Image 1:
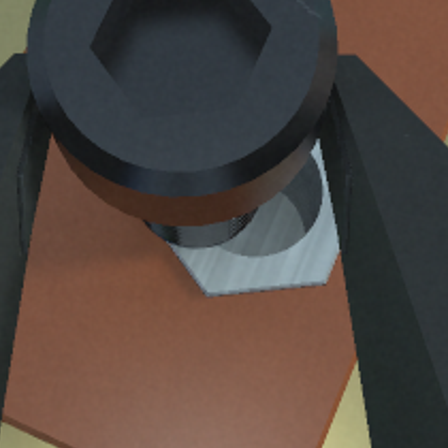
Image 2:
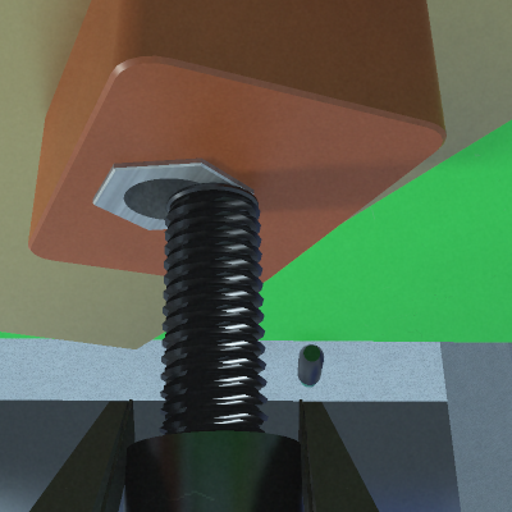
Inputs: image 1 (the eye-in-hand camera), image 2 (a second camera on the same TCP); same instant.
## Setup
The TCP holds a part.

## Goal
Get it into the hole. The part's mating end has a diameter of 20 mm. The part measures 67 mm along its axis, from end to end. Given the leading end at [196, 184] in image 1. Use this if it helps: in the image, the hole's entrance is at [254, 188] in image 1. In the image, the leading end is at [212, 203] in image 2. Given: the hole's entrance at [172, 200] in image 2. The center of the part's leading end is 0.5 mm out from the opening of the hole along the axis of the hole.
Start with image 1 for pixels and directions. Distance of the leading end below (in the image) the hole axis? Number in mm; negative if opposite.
-1
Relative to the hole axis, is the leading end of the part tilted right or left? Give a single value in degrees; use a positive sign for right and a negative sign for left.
1
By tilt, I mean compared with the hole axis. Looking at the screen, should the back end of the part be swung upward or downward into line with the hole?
upward
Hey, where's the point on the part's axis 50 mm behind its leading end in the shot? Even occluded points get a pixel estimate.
[186, 86]
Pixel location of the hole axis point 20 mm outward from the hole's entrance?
[260, 152]
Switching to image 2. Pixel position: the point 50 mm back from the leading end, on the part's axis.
[214, 453]
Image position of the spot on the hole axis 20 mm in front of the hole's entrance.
[168, 291]
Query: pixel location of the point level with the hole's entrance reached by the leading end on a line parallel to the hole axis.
[212, 201]
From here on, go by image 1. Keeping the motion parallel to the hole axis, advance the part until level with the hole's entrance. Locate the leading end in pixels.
[196, 185]
